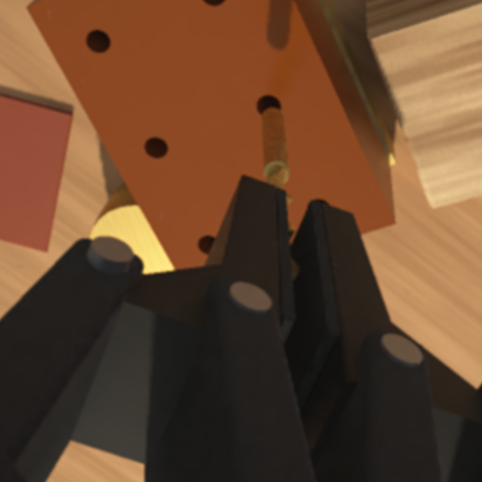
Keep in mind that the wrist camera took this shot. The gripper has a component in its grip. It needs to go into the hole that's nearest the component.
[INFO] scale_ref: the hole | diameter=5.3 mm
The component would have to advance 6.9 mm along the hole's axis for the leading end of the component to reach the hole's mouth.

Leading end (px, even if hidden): [272, 117]
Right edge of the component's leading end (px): [281, 119]
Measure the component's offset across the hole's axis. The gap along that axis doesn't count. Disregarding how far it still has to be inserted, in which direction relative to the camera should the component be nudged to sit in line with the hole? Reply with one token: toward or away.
away
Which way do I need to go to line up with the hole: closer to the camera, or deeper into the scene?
Deeper into the scene.
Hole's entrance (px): [268, 106]
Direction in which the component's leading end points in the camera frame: [0.02, -0.29, 0.96]
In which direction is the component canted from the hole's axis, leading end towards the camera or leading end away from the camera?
Away
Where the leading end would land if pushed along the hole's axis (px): [275, 103]
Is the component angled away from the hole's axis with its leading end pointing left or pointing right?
Left
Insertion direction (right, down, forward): [0.12, -0.39, 0.91]
